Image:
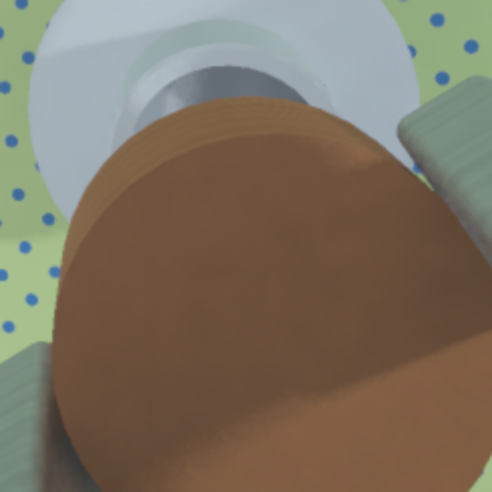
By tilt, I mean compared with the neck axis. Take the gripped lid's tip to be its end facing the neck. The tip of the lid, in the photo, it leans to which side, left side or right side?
left
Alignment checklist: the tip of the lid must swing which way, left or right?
right
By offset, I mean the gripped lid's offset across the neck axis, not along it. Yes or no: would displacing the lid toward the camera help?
Yes
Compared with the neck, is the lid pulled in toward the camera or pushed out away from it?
Pushed out
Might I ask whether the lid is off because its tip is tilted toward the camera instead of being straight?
No
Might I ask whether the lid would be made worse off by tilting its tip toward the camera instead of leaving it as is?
No
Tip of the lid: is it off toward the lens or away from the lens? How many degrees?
Away from the lens, 2°
